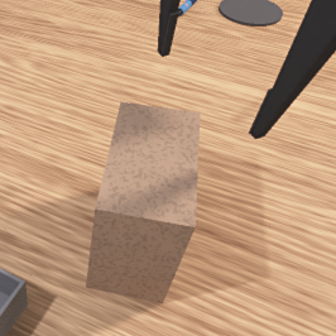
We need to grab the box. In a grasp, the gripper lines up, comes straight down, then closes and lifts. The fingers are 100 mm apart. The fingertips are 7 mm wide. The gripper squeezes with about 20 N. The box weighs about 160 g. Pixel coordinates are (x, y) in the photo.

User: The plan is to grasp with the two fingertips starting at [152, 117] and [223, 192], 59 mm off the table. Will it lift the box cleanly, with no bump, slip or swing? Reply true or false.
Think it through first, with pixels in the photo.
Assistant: Way in: clear.
The fingers overlap it by 37 mm from their tips.
They meet a corner or a slope.
That's too steep for friction to hold.
Answer: false
